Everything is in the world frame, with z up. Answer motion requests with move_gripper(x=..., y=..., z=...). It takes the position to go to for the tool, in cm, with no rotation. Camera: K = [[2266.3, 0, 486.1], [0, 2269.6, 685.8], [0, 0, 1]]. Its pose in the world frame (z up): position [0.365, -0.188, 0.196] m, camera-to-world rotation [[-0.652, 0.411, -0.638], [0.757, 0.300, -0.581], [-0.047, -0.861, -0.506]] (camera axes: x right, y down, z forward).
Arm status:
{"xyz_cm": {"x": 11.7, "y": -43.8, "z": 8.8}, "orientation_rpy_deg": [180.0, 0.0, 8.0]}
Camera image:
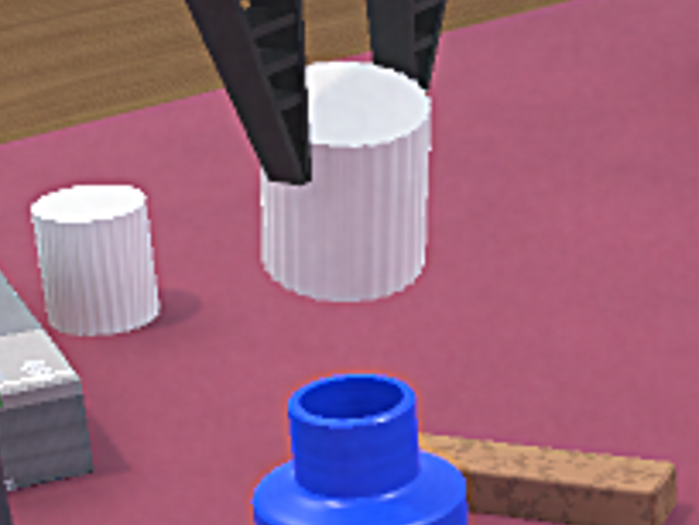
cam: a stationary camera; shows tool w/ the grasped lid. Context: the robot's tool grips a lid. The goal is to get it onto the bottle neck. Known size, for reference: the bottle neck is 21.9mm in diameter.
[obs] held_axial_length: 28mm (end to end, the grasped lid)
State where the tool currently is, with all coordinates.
{"x": 11.7, "y": -43.8, "z": 8.8}

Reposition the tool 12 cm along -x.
move_gripper(x=-0.3, y=-43.8, z=8.8)

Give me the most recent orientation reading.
[180.0, 0.0, 8.0]
